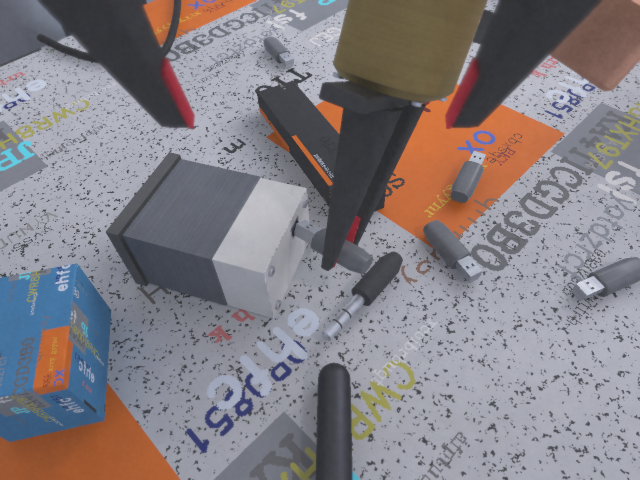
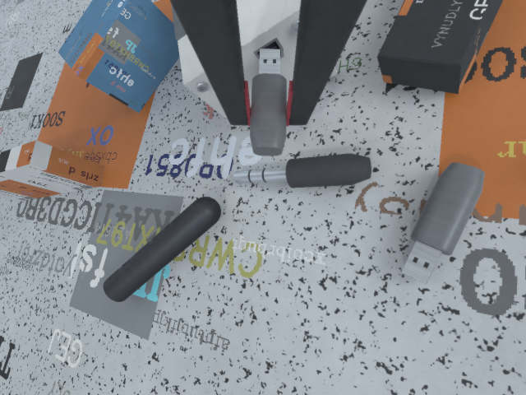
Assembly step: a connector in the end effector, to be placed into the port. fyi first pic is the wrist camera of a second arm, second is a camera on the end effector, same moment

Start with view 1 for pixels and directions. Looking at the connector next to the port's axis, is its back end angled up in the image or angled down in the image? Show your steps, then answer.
Tip at (298, 227)
30 mm back along its center line: (347, 254)
If it were straight, that would be at (354, 241)
The difference has a component of 14.6 px down in the image
At about 2.01 px/mm, that's 14.6 / 2.01 = 7.3 mm
Its back end leans asin(7.3 / 30) = 14° that way, so its tip points up in the image
Answer: down

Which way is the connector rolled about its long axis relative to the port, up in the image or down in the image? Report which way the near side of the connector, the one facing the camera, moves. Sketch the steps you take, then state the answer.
Across its tip, its midline runs from (296, 233) to (300, 221)
Matched to the port, that would run from (299, 232) to (298, 223)
So it's rolled about 28° up in the image
Answer: up

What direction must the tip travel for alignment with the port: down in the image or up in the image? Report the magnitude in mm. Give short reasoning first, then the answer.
Tip at (298, 227), port at (294, 228)
Gap along the axis ≈ 2.2 mm
Pushed straight in, it lands at (294, 226)
Its miss has a component of 1.5 px up in the image
Scale that way ≈ 1.93 px/mm
Offset = 1.5 / 1.93 = 0.8 mm
Answer: down, 0.8 mm

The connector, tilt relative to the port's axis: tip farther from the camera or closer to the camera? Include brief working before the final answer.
If it were straight, the connector would be seen about 74° from end-on
It's seen about 66° from end-on
Its back end leans 74 - 66 = 8° closer to the camera, so its tip points farther from the camera
Answer: farther

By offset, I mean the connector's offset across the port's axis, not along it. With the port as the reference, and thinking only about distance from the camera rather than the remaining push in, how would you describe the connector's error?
Closer to the camera than the target

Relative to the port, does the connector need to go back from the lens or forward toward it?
Back from the lens, 1.1 mm.

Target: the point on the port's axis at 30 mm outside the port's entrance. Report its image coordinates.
(350, 241)

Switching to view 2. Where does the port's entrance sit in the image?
(270, 53)

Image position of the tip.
(270, 55)

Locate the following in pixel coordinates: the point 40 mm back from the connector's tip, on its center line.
(267, 148)

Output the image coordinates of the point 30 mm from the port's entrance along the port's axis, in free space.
(287, 111)

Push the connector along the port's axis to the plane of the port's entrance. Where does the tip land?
(268, 51)
